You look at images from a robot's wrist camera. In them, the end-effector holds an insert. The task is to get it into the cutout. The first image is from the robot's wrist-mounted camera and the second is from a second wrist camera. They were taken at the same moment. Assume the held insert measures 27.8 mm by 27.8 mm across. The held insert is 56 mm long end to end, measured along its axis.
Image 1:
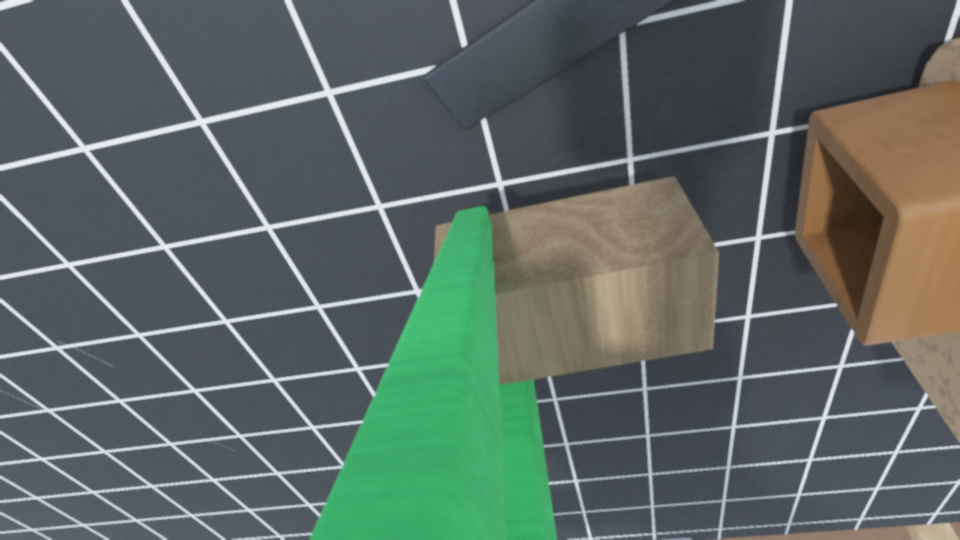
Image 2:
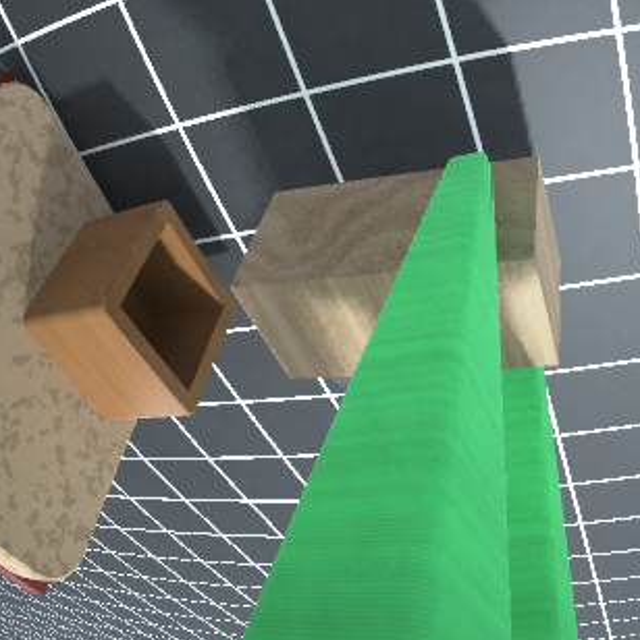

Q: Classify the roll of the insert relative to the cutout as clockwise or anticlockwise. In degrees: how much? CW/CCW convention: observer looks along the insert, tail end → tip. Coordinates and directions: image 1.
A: anticlockwise, 2 degrees
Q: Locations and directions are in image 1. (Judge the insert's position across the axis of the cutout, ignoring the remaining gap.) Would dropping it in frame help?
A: No
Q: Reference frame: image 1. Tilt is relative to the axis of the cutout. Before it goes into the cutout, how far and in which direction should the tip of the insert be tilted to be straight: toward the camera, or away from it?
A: 5° toward the camera
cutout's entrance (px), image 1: (836, 227)
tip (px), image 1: (693, 261)
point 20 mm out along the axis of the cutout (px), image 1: (736, 246)
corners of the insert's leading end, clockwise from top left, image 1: (674, 176), (719, 252), (712, 349), (674, 267)
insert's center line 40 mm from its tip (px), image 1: (516, 294)
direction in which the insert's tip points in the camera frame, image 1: [0.97, -0.19, -0.12]
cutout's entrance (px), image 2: (177, 306)
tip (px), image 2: (281, 285)
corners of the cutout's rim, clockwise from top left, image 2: (168, 221), (224, 305), (189, 392), (119, 306)
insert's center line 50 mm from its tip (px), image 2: (518, 263)
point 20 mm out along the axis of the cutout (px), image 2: (248, 293)
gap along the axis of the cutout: 29.4 mm
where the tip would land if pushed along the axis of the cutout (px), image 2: (172, 304)
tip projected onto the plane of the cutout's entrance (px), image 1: (837, 234)
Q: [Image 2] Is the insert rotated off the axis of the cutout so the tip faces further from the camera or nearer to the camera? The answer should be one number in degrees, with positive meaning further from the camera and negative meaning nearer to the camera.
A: 1
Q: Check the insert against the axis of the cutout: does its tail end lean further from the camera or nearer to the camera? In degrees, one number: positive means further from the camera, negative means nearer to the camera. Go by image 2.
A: -1
